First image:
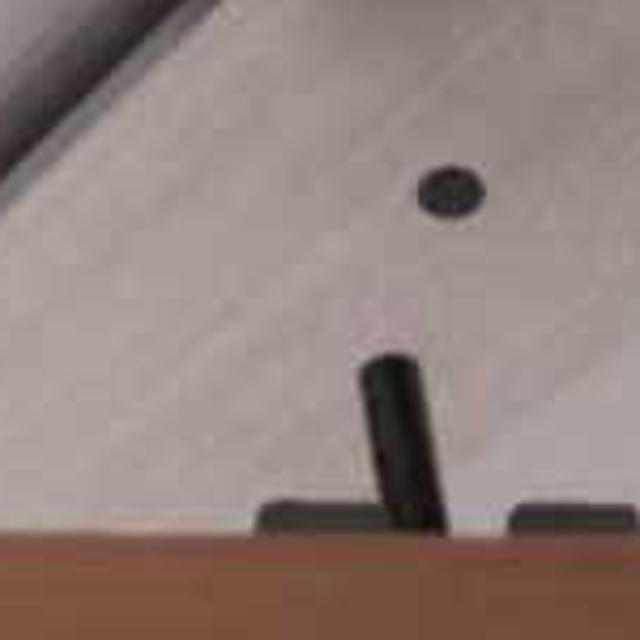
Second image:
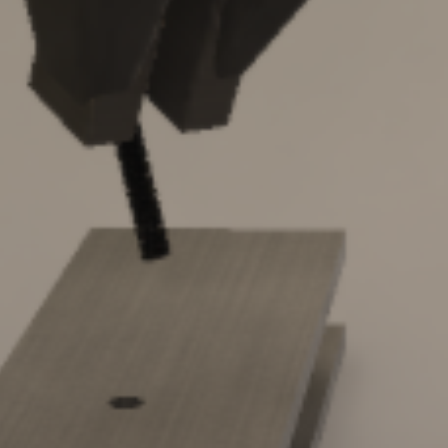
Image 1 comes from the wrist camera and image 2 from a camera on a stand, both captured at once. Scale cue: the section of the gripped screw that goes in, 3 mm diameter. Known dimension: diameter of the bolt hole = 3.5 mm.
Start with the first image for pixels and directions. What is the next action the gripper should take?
Tilt the gripped screw's rear end 7° left and 11° to the near side, pivoting on its tip. Shift the gripped screw 0.0031 m right and 0.0010 m to the far side. Then guide it straight in.
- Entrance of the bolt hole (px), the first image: (450, 193)
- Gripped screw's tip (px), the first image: (389, 370)
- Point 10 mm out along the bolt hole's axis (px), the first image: (455, 331)
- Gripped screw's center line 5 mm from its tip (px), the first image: (405, 461)
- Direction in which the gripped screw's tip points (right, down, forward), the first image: [-0.17, -0.82, 0.55]
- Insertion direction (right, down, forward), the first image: [-0.04, -0.71, 0.70]
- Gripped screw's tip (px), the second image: (156, 257)
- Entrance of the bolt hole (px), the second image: (126, 402)
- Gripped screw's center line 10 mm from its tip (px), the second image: (131, 150)
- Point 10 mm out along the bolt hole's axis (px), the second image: (123, 298)
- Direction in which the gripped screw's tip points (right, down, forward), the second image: [0.25, 0.92, 0.30]
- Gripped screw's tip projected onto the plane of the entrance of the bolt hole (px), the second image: (159, 398)
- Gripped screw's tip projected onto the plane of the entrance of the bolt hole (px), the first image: (387, 178)
